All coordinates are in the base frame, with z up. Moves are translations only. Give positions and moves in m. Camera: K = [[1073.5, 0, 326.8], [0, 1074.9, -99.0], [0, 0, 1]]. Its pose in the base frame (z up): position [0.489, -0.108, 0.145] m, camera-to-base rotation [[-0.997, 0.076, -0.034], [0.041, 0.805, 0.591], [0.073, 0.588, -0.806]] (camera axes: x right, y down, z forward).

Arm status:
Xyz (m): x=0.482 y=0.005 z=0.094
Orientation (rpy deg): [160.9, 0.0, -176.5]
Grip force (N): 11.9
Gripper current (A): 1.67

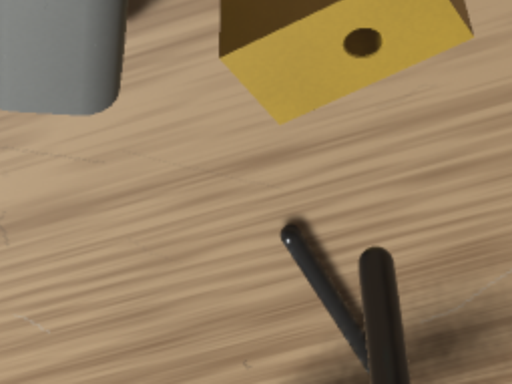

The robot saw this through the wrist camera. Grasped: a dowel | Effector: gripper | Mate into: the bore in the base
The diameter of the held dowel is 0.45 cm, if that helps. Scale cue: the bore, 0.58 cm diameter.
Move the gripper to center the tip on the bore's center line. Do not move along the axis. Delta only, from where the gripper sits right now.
x=-0.002 y=-0.002 z=0.000

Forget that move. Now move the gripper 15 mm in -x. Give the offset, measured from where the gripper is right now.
x=-0.015 y=0.000 z=0.000

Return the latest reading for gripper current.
1.67 A
